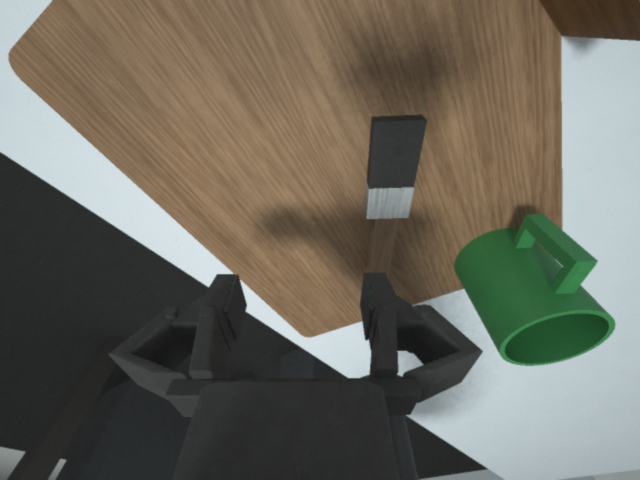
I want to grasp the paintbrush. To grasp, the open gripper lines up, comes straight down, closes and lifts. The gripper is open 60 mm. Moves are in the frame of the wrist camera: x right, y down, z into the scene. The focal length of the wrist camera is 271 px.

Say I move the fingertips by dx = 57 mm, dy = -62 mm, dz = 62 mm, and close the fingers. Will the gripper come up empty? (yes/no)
no
